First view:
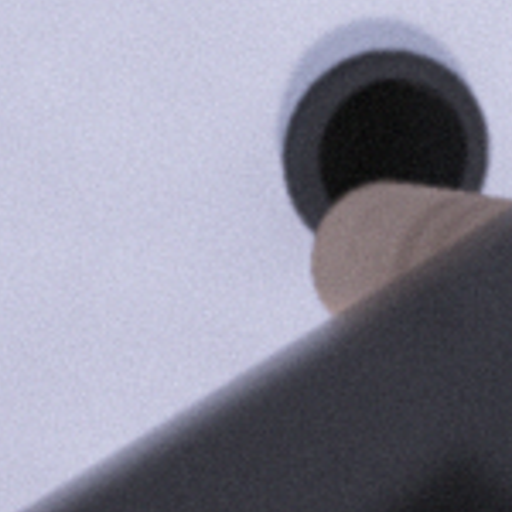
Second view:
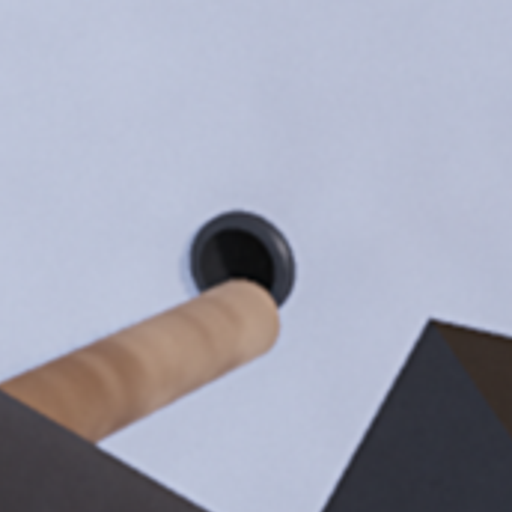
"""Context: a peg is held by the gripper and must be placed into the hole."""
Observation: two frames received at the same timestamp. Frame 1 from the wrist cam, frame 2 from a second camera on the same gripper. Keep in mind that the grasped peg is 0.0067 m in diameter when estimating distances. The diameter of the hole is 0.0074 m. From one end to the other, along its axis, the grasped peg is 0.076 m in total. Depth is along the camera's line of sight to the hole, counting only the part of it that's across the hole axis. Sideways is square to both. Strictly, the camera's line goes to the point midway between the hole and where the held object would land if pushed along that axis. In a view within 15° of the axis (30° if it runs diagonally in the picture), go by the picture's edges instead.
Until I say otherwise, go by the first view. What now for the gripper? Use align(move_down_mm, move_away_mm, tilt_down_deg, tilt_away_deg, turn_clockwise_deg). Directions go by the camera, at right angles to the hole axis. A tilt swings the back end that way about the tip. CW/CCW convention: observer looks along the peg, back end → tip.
align(-4.6, 2.1, 1, 0, 0)
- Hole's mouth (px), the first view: (394, 155)
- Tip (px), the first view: (384, 258)
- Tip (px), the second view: (243, 319)
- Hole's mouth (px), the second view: (236, 267)
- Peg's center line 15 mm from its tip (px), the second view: (144, 367)
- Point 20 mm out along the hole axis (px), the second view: (115, 323)
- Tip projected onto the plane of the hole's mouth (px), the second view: (285, 297)
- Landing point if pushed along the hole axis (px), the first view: (327, 243)
